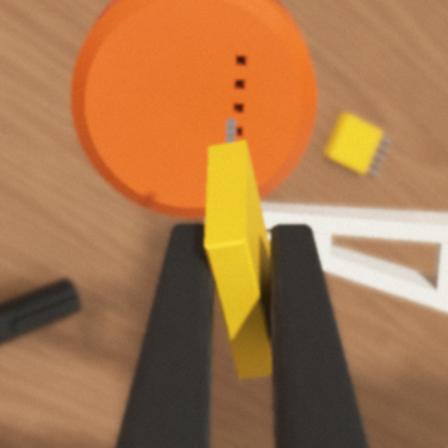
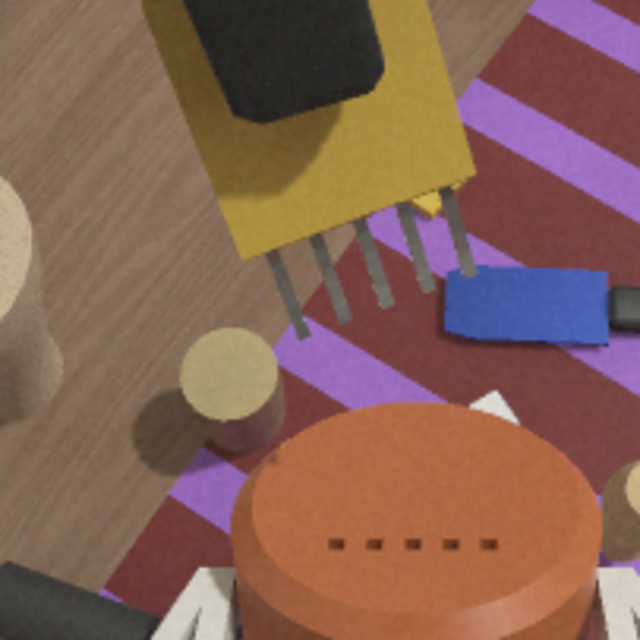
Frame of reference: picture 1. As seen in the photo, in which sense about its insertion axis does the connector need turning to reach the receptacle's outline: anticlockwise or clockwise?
clockwise
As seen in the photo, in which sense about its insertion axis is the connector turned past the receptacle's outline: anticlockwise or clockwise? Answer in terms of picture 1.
anticlockwise
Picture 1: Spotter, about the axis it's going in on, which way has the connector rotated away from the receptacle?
Counterclockwise
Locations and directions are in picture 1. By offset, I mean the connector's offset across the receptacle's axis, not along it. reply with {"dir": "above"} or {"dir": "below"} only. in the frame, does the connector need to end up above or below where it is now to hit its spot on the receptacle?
{"dir": "above"}
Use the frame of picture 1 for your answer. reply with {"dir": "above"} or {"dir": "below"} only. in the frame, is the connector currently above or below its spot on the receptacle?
{"dir": "below"}
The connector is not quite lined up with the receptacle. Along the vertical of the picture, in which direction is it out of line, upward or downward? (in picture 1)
Downward
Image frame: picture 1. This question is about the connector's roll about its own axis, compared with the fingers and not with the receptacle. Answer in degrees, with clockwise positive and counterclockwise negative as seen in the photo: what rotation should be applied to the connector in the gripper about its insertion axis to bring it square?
+11°
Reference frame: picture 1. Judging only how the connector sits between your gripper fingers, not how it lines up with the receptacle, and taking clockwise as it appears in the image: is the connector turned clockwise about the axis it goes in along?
No
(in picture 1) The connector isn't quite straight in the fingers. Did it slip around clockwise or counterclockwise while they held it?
It slipped around counterclockwise, 11 degrees.
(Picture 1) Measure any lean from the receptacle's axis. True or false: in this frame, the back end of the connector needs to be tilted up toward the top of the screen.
True
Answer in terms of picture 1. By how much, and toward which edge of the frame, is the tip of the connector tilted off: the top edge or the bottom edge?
15° toward the top edge
